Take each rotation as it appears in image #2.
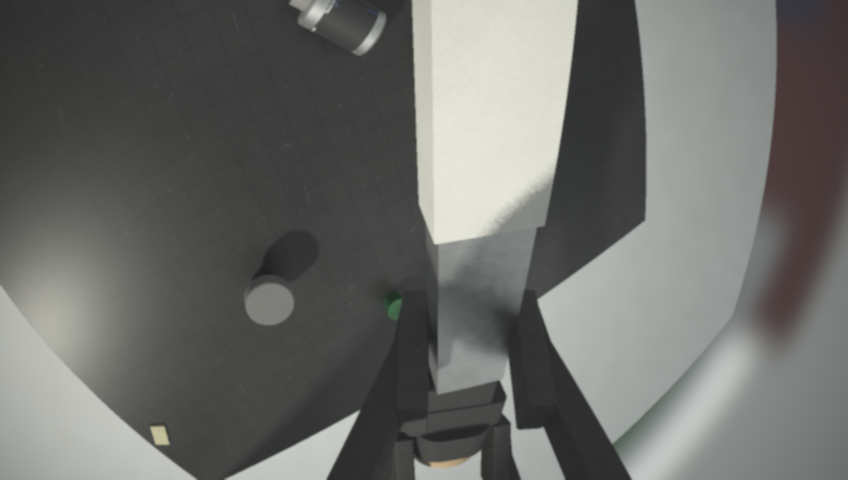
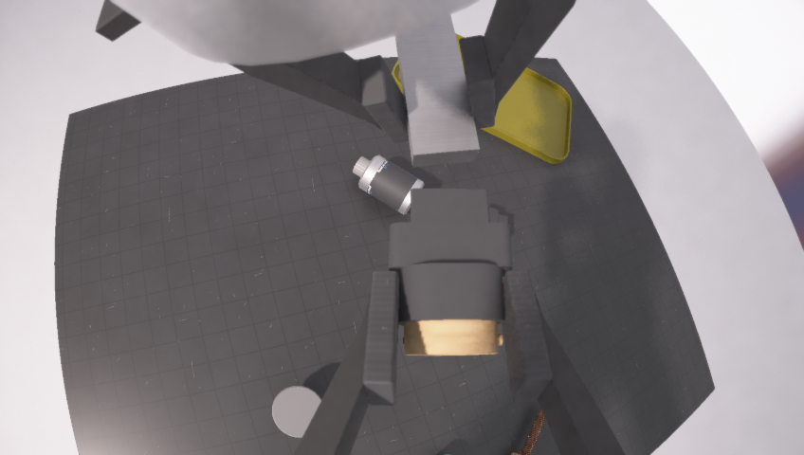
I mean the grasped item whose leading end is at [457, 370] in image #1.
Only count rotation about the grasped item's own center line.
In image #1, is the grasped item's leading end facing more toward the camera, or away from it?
Toward
